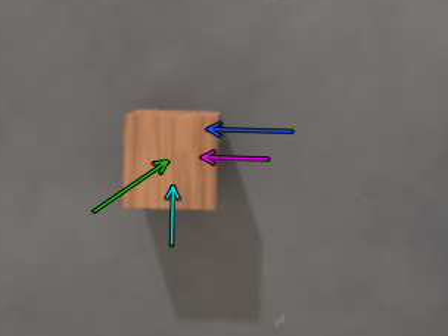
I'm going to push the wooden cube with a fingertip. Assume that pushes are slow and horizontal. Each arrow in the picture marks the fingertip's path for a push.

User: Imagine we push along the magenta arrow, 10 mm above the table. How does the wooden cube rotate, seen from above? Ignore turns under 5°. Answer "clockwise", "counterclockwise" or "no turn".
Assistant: no turn
